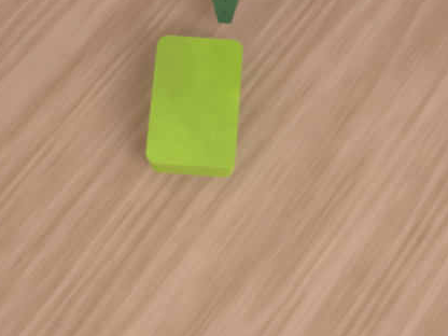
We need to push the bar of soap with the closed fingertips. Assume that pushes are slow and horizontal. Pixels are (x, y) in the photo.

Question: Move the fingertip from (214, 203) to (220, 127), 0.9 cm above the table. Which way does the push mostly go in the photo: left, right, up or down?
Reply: up

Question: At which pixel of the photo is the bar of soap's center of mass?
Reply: (195, 106)

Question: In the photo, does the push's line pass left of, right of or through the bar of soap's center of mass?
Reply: Right of it

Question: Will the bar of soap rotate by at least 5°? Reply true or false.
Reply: true
